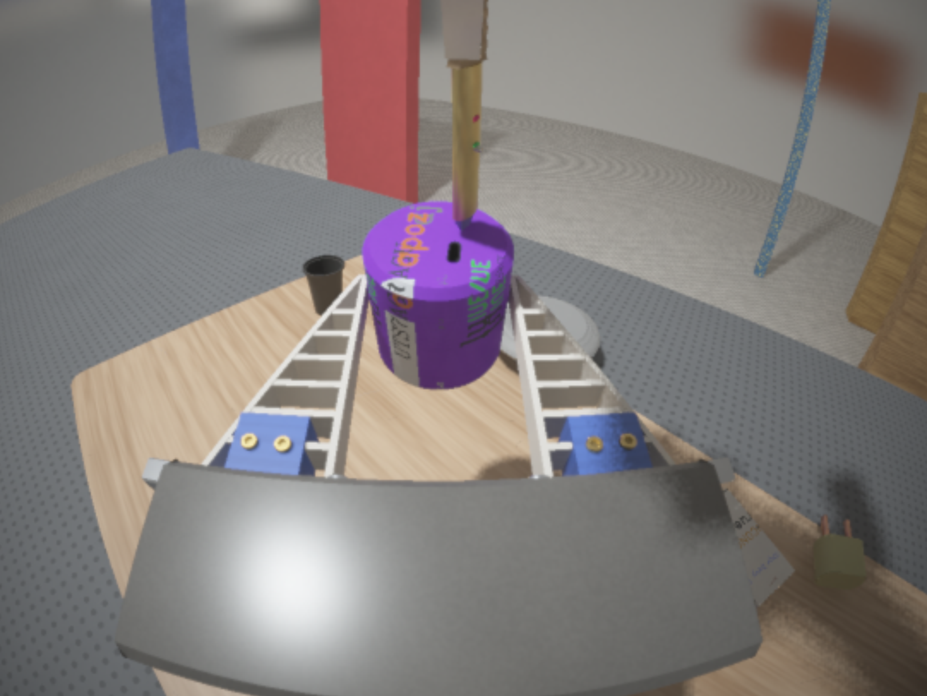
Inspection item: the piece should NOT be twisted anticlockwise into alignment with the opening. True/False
False

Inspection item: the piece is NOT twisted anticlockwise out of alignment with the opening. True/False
True

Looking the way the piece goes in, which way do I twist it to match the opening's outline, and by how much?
Counterclockwise, 30.5°

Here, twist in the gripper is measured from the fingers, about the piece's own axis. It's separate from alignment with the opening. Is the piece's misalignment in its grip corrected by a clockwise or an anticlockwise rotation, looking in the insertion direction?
Anticlockwise

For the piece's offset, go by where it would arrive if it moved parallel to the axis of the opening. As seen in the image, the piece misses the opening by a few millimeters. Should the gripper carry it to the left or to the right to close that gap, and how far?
To the left, 2.7 mm

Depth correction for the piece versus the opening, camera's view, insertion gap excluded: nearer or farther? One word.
nearer
